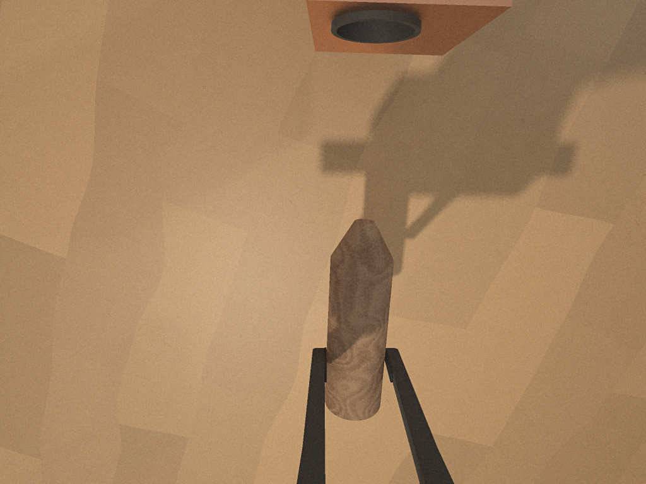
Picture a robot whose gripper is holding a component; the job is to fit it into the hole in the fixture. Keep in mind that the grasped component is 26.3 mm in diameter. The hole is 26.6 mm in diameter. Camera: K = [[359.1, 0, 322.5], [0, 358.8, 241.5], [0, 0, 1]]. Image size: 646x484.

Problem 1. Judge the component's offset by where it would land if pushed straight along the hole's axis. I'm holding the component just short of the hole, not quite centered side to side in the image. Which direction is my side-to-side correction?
Leftward.
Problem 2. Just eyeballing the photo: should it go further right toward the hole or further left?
It should go further left.
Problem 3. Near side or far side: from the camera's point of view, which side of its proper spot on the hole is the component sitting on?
Far side
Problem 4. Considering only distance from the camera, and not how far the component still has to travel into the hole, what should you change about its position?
Move it closer to the camera
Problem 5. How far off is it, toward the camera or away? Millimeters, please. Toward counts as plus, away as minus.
-3 mm
